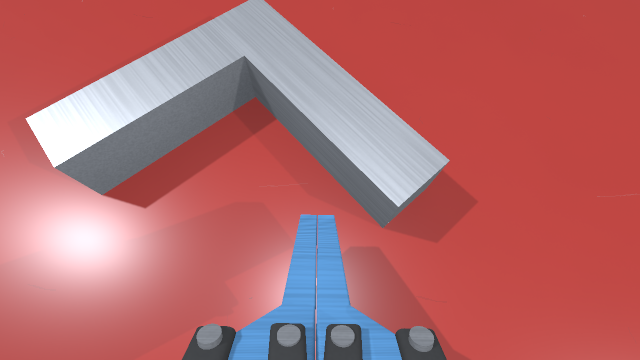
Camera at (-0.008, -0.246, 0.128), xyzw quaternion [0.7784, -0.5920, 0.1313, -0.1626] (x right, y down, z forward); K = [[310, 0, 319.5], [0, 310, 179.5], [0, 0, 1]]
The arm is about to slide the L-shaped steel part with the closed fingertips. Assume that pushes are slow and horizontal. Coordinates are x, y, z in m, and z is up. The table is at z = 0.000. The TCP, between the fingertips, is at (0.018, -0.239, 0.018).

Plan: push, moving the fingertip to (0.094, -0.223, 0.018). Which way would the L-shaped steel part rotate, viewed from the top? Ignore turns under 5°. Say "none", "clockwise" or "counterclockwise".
counterclockwise
